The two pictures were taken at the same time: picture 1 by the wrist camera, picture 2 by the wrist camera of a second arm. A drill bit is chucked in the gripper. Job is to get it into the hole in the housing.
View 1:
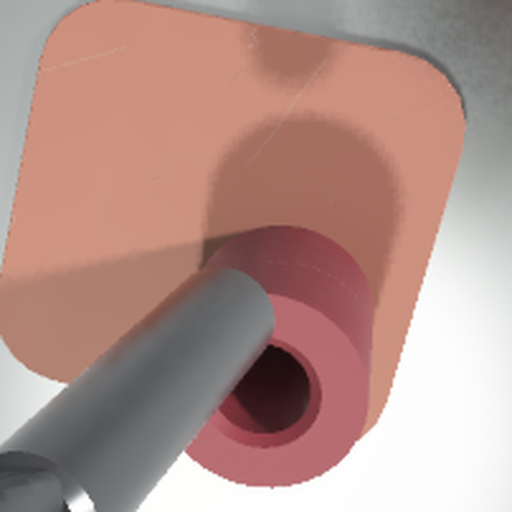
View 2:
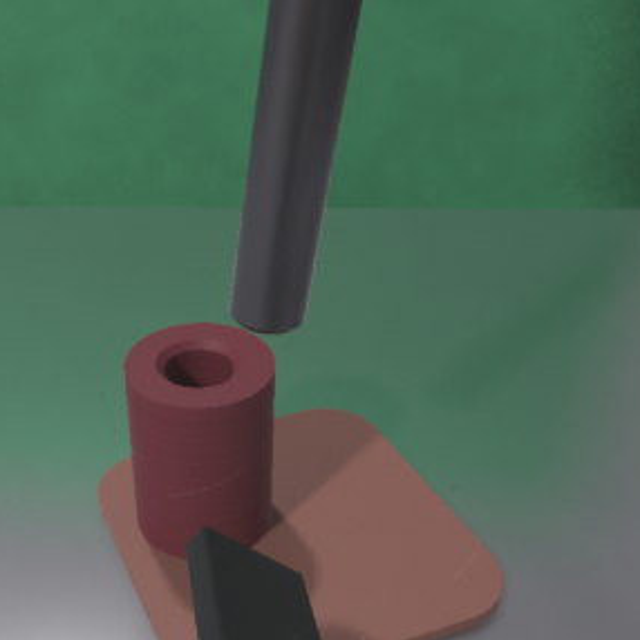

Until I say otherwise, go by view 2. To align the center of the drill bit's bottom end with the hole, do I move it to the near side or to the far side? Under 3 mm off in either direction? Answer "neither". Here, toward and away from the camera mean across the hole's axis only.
Far side
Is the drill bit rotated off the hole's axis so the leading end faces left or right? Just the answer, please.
Left
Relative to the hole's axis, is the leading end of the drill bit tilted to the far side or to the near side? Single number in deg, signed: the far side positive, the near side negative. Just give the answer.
-5
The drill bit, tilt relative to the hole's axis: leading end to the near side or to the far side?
Near side
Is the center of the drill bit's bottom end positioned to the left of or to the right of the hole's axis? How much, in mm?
Right, 11.5 mm
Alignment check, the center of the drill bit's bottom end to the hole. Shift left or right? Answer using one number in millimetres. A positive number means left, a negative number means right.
11.5
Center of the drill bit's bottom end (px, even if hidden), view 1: [225, 313]
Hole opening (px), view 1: [259, 392]
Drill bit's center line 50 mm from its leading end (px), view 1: [70, 477]
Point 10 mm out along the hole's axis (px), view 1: [251, 420]
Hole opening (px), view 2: [198, 362]
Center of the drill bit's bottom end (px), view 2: [265, 320]
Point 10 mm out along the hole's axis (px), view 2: [197, 316]
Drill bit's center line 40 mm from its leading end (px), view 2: [305, 64]
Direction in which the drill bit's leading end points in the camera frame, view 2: [-0.06, 0.85, 0.52]
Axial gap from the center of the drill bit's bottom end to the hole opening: 16.0 mm
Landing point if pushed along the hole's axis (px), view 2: [263, 399]
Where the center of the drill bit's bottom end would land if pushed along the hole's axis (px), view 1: [240, 277]
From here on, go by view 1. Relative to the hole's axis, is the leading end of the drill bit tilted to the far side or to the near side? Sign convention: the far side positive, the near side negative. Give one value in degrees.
-3
